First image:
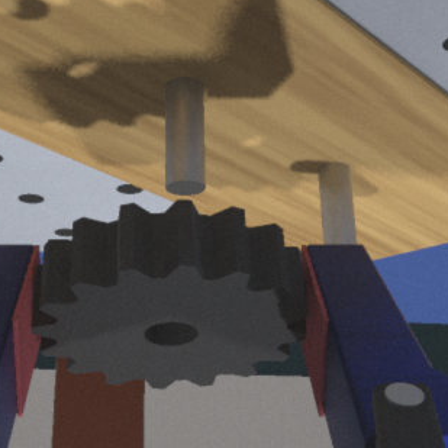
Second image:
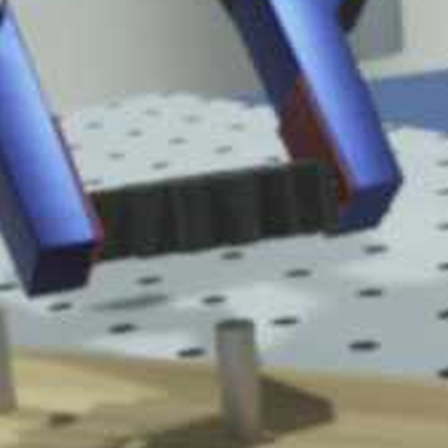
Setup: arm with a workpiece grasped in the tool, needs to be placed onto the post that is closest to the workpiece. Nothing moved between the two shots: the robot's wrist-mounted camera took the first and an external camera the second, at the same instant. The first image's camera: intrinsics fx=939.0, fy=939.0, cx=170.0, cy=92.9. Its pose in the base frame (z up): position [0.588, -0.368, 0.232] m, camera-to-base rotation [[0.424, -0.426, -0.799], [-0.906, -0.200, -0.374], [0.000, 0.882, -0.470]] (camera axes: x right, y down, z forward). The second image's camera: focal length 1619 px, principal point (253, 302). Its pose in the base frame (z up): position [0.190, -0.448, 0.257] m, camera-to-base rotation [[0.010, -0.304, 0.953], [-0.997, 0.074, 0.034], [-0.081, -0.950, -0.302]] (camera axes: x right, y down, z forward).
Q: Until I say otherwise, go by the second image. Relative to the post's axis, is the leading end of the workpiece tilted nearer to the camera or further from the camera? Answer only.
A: Nearer
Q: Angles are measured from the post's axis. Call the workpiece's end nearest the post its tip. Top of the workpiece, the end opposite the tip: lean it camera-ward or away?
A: Camera-ward
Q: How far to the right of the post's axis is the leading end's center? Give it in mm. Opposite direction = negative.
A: -3
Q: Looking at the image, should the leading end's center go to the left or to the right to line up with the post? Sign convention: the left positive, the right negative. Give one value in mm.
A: -3
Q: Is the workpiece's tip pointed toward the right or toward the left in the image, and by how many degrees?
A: Toward the right, 3.0°
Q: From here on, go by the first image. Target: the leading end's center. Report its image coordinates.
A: (169, 272)
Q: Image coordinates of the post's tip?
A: (185, 188)
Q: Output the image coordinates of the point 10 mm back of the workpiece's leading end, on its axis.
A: (171, 328)
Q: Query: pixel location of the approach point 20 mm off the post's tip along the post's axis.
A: (186, 301)
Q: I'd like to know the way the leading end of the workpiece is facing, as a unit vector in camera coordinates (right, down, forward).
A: [-0.02, -0.77, 0.64]
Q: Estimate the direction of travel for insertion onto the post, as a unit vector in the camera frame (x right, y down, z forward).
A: [0.00, -0.88, 0.47]
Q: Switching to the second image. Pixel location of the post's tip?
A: (234, 324)
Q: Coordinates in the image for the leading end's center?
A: (210, 241)
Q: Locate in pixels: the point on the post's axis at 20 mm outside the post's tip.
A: (224, 211)
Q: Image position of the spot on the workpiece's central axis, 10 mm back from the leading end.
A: (202, 182)
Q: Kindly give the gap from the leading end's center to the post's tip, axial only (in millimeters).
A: 15
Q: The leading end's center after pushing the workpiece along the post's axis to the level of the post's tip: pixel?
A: (218, 326)
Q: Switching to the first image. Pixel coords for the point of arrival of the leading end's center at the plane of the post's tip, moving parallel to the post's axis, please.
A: (169, 187)
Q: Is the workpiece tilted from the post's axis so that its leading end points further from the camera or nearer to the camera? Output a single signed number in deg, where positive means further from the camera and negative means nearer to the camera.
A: 11.5
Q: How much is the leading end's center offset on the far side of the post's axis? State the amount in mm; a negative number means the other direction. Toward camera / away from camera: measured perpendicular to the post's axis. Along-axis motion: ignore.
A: 0
